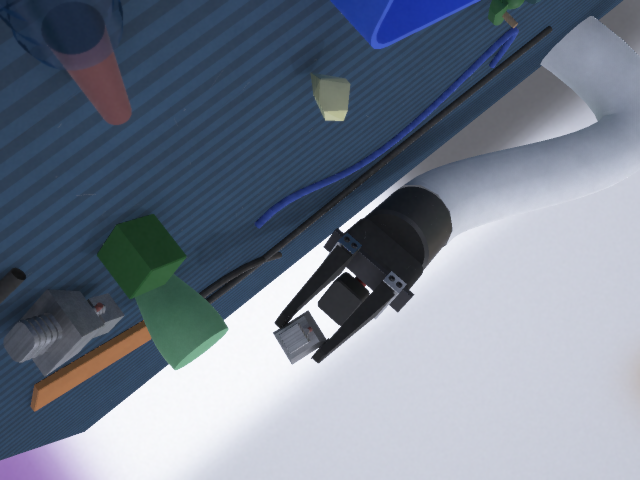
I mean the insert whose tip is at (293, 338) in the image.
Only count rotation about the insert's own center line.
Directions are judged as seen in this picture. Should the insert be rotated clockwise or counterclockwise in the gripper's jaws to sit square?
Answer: counterclockwise
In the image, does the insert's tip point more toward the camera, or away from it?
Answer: toward
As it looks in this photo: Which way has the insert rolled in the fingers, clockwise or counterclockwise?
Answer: clockwise
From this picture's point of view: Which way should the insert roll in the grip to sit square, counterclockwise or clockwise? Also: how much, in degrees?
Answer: counterclockwise, 16°
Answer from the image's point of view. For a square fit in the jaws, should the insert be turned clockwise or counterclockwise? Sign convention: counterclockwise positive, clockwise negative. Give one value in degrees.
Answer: 16
